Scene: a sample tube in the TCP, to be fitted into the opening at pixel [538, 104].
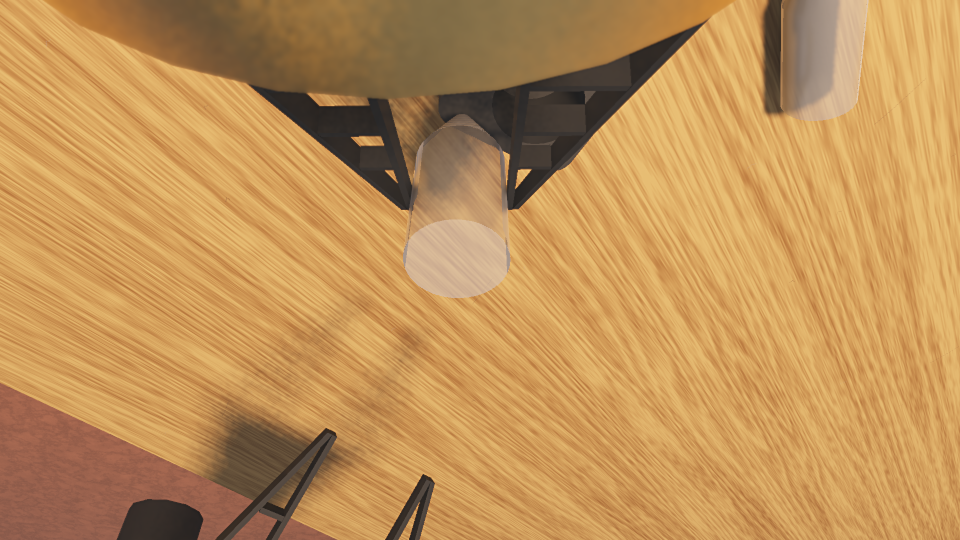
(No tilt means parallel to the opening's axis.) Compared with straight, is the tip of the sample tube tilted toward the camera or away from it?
The tip is tilted 2° away from the camera.

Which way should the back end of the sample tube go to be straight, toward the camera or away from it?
Away from the camera, by 2°.

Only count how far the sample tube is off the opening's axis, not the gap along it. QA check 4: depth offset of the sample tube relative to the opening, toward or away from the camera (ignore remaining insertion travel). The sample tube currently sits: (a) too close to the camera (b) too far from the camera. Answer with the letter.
b

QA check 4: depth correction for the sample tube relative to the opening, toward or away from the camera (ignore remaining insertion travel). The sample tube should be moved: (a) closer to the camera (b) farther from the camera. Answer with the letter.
a

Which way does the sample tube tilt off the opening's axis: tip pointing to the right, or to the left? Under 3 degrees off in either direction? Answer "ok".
ok
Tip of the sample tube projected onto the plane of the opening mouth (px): (462, 119)
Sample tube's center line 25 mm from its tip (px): (460, 169)
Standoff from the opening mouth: 2.3 mm
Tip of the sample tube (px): (462, 123)
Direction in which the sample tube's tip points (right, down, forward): [0.00, -0.69, 0.72]
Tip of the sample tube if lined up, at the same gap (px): (539, 108)
